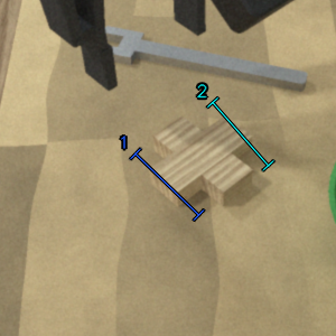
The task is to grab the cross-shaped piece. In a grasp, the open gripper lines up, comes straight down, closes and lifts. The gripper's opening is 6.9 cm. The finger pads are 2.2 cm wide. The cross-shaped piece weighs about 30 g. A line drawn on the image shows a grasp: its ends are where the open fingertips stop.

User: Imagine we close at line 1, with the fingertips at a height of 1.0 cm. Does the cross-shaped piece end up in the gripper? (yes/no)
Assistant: yes
